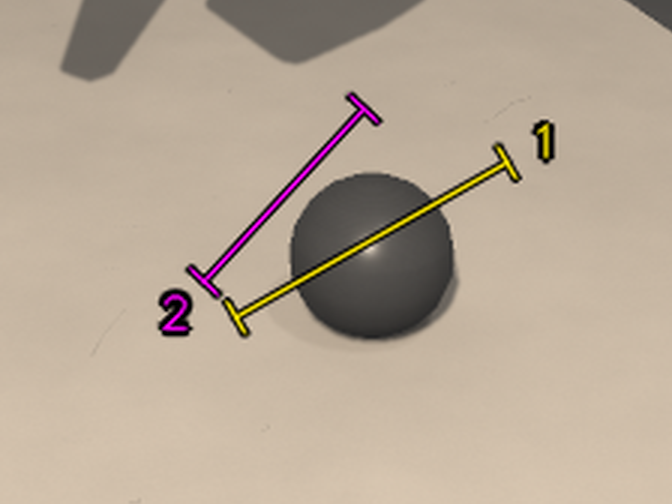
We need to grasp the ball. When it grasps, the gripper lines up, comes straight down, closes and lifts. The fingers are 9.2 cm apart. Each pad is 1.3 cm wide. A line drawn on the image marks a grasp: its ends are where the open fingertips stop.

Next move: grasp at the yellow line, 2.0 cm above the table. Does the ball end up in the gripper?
Yes.
